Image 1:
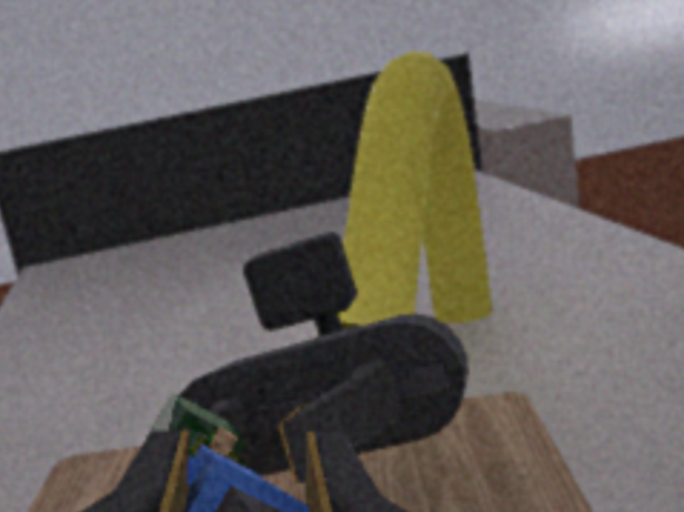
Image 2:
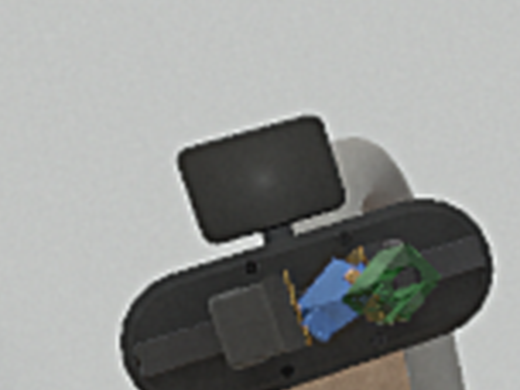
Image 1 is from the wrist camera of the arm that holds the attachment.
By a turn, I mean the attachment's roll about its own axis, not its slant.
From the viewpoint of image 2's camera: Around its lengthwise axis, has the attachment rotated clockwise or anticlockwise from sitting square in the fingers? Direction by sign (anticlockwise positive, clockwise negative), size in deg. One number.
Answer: 30.7
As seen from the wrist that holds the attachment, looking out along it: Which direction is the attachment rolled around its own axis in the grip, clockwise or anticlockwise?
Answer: Clockwise
